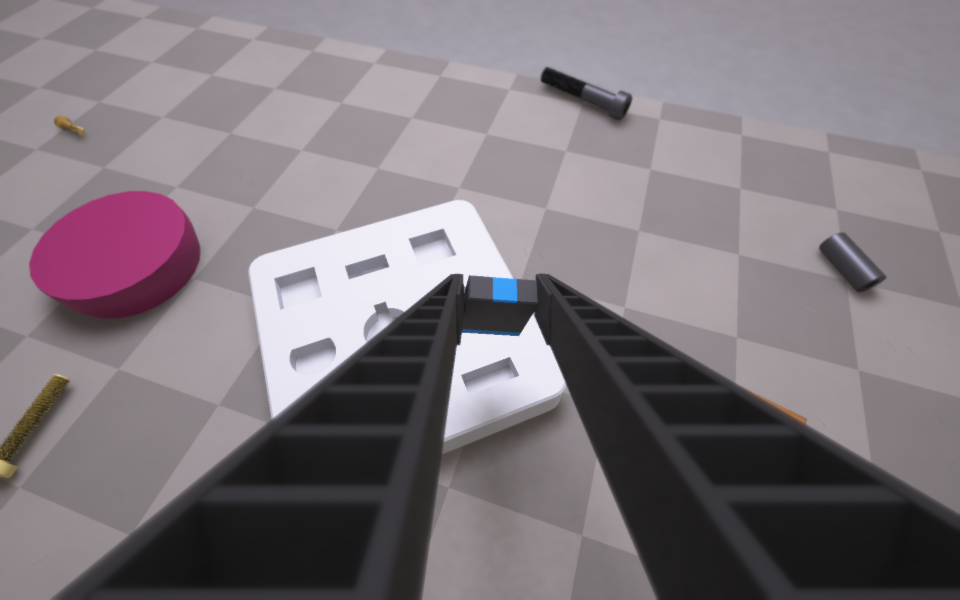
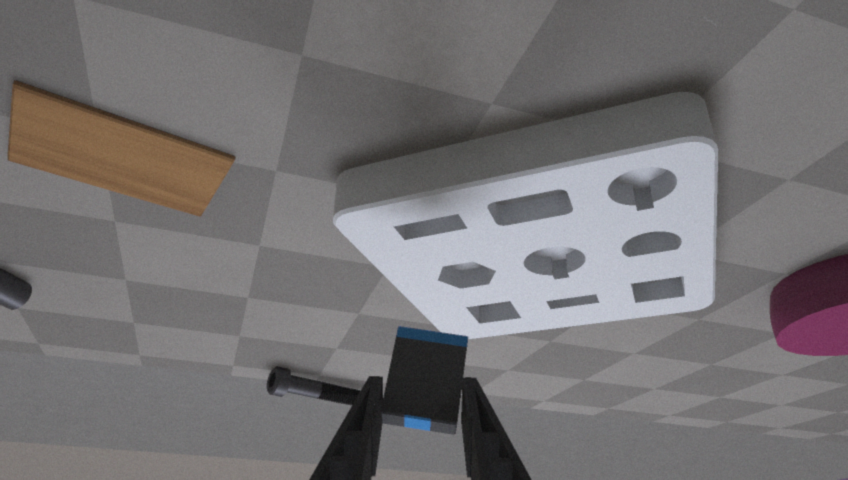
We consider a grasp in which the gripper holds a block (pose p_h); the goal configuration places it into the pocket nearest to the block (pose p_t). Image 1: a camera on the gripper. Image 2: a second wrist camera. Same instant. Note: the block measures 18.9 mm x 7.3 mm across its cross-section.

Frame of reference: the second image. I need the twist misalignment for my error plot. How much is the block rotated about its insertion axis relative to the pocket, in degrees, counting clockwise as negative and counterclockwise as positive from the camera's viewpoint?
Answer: -22°

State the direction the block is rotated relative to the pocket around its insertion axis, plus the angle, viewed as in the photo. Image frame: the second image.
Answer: clockwise, 22°

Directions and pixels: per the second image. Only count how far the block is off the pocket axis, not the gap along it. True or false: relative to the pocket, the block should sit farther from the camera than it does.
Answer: False

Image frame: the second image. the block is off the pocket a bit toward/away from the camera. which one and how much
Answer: away, 3.0 mm

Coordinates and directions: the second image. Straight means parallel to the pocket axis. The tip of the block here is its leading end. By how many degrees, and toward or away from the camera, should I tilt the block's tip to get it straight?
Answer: 8 degrees, toward the camera.

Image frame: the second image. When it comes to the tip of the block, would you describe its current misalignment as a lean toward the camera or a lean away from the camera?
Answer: Away

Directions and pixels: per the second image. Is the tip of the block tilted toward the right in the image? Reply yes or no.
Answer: yes

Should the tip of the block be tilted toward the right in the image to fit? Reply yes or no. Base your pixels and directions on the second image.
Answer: no

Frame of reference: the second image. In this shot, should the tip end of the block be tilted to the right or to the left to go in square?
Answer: It should be tilted to the left.

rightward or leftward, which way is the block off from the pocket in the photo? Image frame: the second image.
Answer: rightward

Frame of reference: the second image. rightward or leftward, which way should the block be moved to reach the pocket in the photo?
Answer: leftward

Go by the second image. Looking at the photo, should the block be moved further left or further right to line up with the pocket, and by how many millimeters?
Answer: Further left, 1.0 mm
